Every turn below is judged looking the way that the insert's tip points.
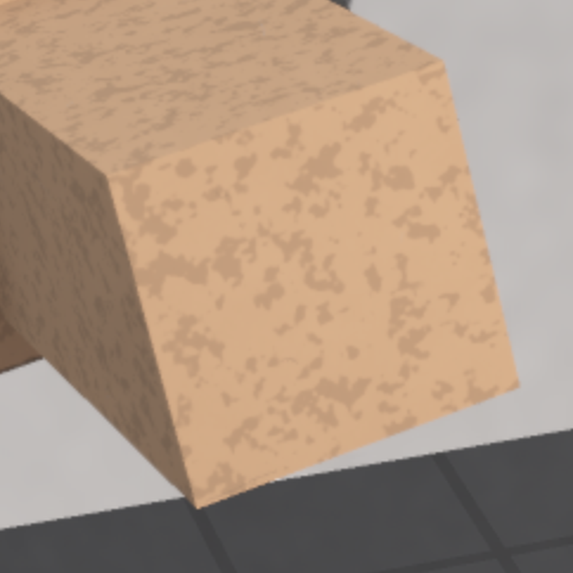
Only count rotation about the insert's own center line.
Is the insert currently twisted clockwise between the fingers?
yes
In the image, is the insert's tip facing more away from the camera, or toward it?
toward
